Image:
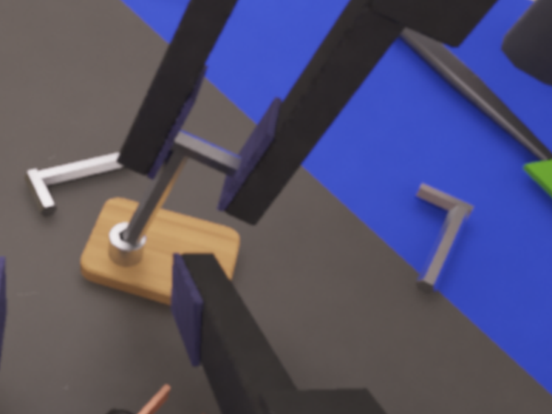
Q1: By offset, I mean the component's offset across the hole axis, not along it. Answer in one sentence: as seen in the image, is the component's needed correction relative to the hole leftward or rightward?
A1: Its needed correction is leftward.
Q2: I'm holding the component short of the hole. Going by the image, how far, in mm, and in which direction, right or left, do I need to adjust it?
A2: 1.4 mm, left
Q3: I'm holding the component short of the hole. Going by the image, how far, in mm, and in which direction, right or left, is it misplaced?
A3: 1.4 mm, right
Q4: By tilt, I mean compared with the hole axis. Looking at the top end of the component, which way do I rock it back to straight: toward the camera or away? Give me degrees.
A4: Away from the camera, 2°
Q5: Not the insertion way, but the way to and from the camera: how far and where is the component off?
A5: 1.8 mm too close to the camera
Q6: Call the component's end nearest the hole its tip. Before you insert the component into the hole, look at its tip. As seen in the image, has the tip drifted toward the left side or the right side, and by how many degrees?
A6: The left side, 14 degrees
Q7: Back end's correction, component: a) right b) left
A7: b
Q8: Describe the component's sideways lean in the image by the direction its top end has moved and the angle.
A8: Right, 14°
